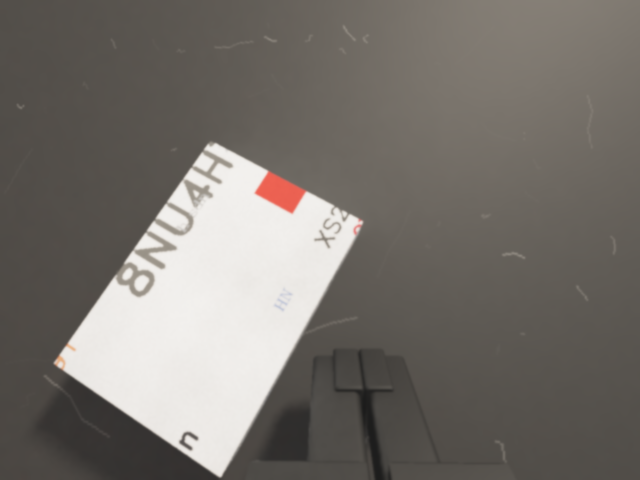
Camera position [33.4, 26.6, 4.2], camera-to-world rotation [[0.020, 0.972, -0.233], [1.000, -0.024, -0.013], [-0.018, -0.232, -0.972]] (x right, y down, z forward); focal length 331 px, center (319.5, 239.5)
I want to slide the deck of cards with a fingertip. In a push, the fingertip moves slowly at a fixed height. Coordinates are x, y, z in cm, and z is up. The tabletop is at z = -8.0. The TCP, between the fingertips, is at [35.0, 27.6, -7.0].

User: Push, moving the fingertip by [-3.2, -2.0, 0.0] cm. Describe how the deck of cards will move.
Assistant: It slides, and turns counterclockwise by about 25° (seen from above).

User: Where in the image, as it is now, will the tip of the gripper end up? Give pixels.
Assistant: [293, 271]

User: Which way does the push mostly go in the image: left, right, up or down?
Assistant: up

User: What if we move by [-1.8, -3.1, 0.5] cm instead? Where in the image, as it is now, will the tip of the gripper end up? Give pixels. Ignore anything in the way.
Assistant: [257, 313]
